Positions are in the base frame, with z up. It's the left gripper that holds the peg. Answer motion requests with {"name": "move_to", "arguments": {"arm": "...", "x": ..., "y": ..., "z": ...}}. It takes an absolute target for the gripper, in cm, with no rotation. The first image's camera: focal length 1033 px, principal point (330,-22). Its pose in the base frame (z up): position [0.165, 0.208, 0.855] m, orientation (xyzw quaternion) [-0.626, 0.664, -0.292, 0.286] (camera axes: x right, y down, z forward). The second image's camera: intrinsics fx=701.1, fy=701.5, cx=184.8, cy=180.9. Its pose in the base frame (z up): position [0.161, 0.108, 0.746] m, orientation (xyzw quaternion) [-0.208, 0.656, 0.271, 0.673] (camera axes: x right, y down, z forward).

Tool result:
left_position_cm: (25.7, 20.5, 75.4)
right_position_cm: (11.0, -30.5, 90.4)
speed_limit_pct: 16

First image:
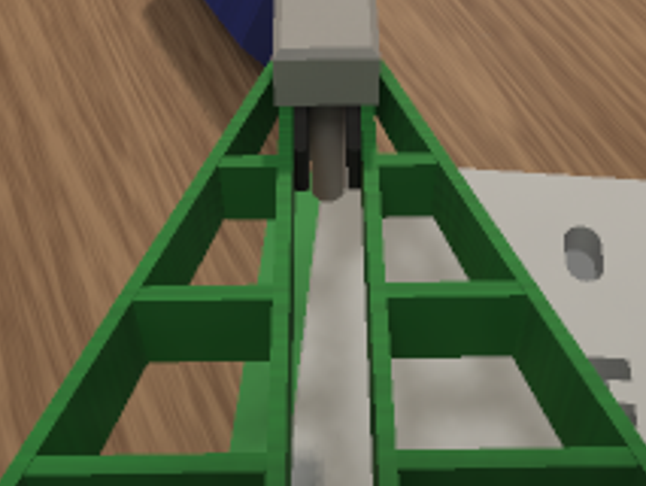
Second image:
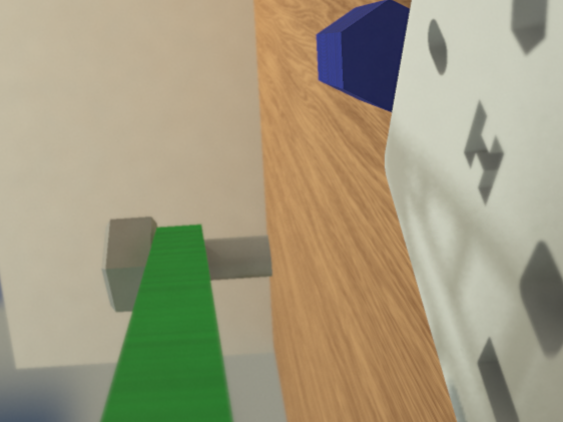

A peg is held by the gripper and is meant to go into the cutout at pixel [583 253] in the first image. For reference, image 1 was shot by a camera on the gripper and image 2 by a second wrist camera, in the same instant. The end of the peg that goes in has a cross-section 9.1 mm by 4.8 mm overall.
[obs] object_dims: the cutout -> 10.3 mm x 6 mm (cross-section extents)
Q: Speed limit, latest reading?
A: 16%

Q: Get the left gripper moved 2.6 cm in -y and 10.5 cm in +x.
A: {"name": "move_to", "arguments": {"arm": "left", "x": 36.2, "y": 17.9, "z": 75.4}}

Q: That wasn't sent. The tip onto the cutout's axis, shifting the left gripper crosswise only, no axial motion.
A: {"name": "move_to", "arguments": {"arm": "left", "x": 25.9, "y": 16.4, "z": 75.4}}
